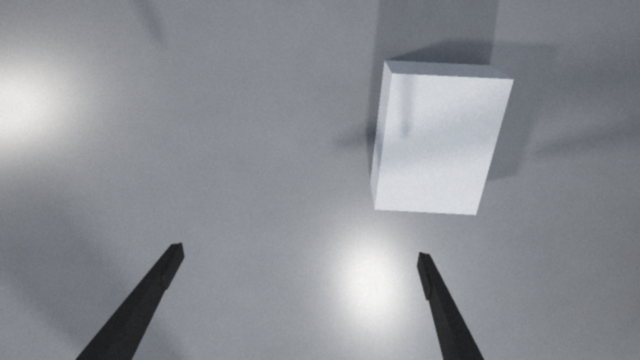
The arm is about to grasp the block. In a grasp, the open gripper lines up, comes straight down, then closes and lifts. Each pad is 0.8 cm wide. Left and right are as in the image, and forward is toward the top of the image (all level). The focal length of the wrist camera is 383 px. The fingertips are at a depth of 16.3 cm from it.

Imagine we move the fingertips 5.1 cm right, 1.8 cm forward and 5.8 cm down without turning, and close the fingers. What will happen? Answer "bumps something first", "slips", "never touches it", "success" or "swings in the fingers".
success

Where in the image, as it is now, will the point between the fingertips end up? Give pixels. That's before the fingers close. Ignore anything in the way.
(402, 160)

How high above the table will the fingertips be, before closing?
0.9 cm
